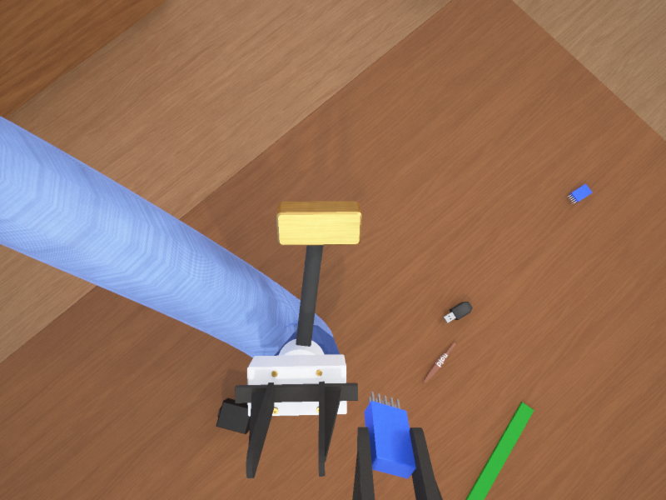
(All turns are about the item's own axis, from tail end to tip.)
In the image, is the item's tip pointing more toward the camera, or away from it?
Away
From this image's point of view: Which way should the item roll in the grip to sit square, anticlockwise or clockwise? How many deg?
Anticlockwise, 21.5 deg
